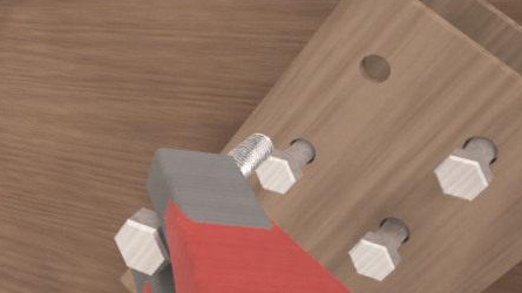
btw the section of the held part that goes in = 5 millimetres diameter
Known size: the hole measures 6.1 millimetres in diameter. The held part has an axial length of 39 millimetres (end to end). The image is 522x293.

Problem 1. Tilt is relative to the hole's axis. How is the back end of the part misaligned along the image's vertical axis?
Tilted down
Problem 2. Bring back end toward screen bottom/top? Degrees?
Toward screen top, 2°
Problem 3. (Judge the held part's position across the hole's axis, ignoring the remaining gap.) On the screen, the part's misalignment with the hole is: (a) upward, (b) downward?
(b) downward
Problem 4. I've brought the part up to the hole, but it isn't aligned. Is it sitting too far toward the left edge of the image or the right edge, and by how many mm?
The left edge, 5 mm
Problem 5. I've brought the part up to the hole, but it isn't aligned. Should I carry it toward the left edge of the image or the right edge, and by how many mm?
The right edge, 5 mm
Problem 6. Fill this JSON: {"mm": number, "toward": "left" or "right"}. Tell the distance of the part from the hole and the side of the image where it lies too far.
{"mm": 5, "toward": "left"}
